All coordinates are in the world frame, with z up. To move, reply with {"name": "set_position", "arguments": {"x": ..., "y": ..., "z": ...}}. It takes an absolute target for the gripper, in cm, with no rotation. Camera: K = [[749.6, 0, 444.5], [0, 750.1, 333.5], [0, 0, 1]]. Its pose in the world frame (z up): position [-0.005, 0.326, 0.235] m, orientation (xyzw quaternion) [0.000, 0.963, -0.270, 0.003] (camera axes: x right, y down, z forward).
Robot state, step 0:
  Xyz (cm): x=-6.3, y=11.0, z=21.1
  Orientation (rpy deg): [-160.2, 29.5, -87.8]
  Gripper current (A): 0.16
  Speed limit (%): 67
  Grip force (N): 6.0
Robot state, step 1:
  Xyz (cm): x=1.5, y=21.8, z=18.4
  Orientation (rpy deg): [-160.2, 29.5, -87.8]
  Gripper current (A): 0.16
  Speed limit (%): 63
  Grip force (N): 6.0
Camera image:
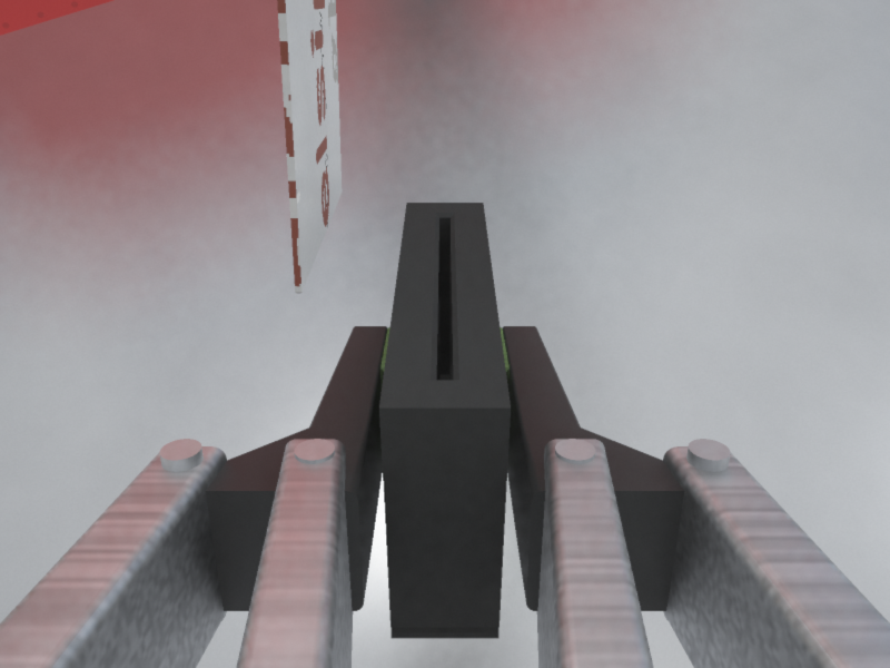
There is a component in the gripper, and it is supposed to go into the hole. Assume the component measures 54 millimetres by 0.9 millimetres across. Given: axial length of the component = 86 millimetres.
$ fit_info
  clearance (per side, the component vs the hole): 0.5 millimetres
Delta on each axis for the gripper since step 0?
x=7.8, y=10.8, z=-2.7
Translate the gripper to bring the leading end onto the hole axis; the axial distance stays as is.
{"name": "set_position", "arguments": {"x": -0.5, "y": 22.8, "z": 19.0}}
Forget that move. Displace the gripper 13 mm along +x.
{"name": "set_position", "arguments": {"x": 2.8, "y": 21.8, "z": 18.4}}
